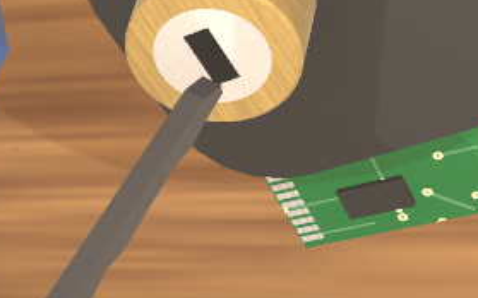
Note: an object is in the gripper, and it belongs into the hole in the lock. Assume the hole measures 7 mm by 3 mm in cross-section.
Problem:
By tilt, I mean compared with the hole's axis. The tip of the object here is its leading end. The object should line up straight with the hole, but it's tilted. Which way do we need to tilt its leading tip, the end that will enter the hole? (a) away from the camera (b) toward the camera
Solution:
a

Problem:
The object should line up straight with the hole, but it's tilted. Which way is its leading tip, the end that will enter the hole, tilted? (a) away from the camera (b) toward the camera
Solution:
b

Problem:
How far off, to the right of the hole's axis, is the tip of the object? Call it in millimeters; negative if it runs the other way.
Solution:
1

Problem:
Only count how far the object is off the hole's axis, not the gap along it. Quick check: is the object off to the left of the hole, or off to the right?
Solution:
It's off to the right.

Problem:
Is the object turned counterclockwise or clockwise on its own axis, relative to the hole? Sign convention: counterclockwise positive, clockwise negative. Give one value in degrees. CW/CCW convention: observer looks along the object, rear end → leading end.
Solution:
-34

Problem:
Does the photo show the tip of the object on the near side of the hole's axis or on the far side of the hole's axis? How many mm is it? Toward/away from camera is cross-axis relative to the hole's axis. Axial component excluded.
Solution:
Far side, 1 mm

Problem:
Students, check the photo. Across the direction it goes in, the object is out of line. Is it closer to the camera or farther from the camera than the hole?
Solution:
Farther

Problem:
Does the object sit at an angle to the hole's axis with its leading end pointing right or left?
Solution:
Right

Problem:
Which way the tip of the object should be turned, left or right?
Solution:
It should be turned to the left.
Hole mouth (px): (211, 56)
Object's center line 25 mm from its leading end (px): (80, 283)
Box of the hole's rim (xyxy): [182, 27, 240, 85]
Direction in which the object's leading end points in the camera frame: [0.56, -0.82, 0.15]
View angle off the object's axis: 69°
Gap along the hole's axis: 3 mm
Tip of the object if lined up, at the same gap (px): (207, 72)
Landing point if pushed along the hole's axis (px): (217, 68)
